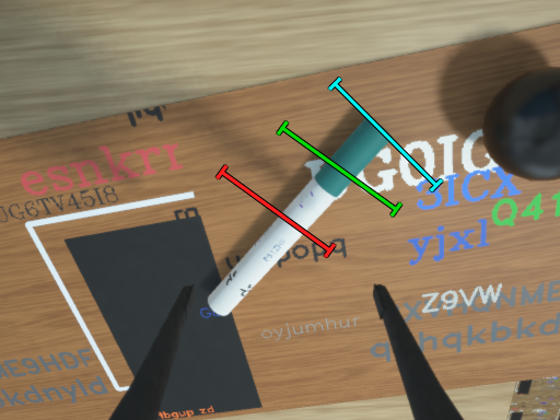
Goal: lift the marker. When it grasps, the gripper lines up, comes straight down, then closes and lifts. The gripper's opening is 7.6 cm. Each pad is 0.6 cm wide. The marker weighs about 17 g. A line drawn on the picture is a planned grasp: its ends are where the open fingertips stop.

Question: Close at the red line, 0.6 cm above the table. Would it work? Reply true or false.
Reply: true
